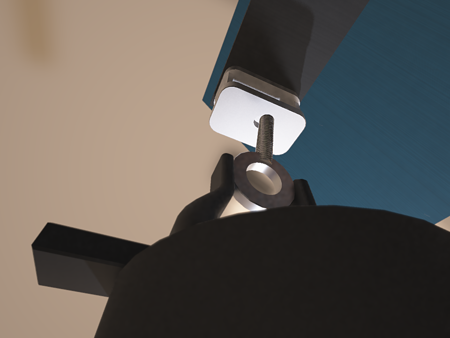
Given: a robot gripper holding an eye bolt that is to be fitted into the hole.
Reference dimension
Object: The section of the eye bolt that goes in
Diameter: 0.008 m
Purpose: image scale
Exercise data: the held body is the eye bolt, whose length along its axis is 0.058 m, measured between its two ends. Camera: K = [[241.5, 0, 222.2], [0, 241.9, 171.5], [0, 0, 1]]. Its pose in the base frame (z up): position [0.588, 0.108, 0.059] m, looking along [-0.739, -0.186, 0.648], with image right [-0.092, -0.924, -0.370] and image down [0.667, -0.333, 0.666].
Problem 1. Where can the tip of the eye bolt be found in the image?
x=266, y=120
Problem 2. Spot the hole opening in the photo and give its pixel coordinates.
x=261, y=122
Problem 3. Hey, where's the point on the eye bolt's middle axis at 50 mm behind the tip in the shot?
x=260, y=193
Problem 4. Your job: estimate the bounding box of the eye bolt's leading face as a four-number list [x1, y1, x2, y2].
[259, 114, 274, 126]
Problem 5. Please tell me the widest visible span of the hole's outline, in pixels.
15 px
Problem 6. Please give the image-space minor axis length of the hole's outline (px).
13 px
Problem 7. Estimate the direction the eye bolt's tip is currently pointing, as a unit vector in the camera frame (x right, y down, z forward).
[0.18, -0.70, 0.69]
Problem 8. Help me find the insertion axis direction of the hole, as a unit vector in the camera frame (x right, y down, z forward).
[0.09, -0.67, 0.74]
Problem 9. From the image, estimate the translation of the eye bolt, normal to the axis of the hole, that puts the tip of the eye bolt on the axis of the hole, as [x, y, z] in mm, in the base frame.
[0.0, -0.1, 6.1]
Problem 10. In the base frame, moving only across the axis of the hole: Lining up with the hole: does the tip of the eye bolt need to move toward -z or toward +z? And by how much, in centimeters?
+z, 0.61 cm
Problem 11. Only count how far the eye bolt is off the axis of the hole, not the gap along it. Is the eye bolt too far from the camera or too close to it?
Too close to the camera, by 5.3 mm.
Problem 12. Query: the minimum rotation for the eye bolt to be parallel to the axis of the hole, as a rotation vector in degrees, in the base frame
[0, 5, -3]
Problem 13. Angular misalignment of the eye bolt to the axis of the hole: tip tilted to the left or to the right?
Right
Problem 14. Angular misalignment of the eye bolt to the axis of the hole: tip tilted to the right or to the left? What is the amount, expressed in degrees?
Right, 5.3°
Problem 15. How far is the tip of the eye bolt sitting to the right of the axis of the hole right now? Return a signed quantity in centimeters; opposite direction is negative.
0.31
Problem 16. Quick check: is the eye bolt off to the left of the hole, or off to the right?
It's off to the right.
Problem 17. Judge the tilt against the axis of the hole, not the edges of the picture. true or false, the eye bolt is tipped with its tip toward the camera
true
